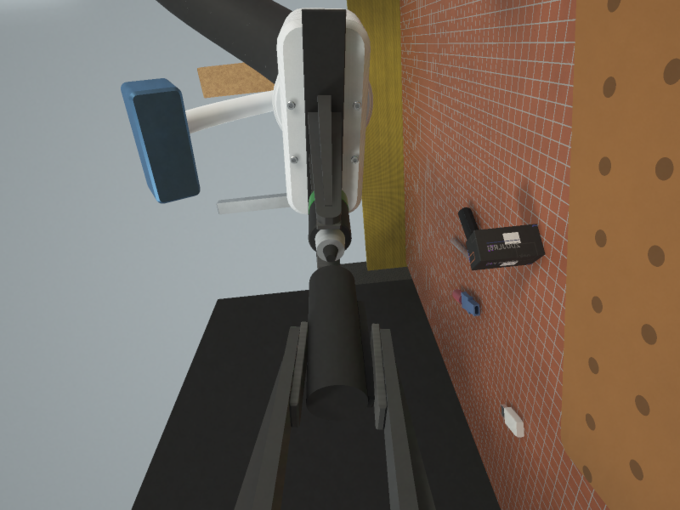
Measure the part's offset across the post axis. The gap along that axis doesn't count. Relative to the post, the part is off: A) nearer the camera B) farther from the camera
B
